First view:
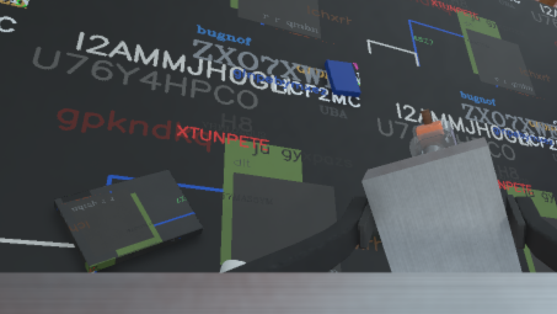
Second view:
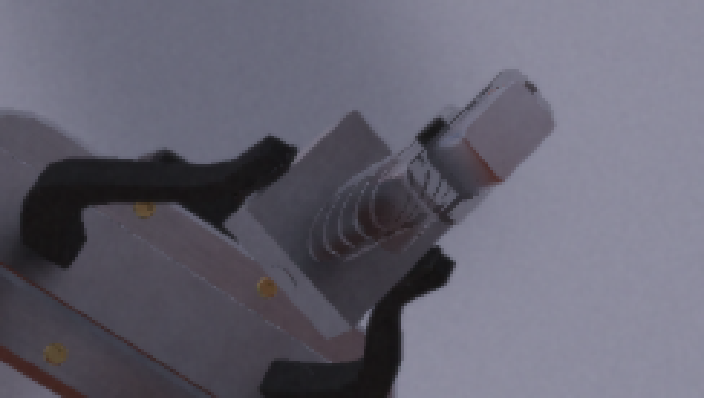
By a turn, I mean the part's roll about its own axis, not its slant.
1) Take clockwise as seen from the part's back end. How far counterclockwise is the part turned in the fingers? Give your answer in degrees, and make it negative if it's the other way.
16
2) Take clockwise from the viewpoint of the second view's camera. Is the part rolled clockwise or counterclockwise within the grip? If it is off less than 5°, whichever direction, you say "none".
clockwise
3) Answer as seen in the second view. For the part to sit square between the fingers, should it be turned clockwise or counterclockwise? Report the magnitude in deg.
counterclockwise, 16°
